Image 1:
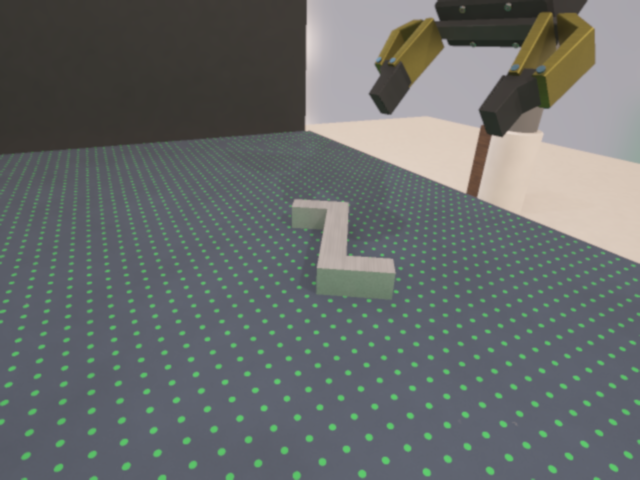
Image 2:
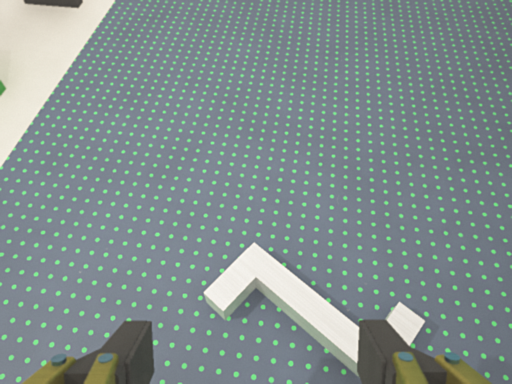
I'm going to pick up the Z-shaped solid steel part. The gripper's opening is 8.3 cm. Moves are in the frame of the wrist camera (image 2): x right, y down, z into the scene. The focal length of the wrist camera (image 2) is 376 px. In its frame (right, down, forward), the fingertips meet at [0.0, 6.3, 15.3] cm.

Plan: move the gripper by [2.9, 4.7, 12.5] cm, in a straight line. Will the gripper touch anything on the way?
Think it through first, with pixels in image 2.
Path of the gripper's tip: [255, 345] to [294, 340]
Height above the table: 11.4 cm to -1.5 cm
After 9.1 cm, a finger hits the Z-shaped solid steel part at [355, 358].
Answer: Yes

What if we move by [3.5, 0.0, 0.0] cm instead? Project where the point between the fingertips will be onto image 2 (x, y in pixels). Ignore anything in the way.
[342, 345]

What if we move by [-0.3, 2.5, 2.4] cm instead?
[248, 378]

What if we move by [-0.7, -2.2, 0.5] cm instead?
[238, 288]

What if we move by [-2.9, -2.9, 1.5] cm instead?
[191, 267]

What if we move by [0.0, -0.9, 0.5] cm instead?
[255, 318]
